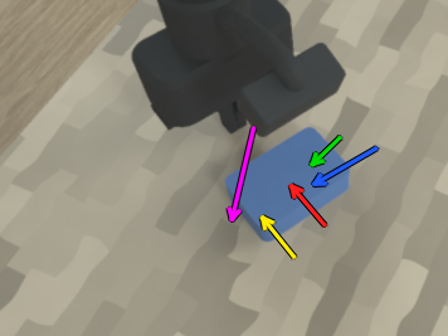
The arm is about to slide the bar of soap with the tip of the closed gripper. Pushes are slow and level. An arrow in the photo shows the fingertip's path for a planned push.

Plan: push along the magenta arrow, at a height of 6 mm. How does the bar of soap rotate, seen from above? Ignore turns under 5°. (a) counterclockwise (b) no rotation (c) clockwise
a
